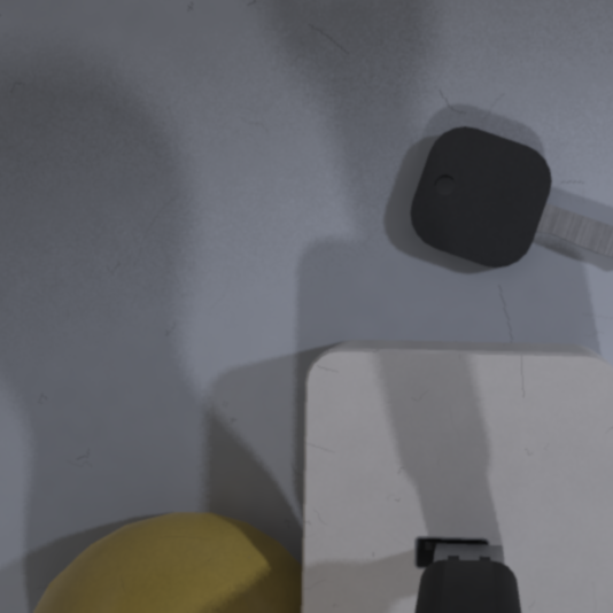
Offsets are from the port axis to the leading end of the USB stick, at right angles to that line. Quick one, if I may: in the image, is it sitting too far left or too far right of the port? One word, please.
right
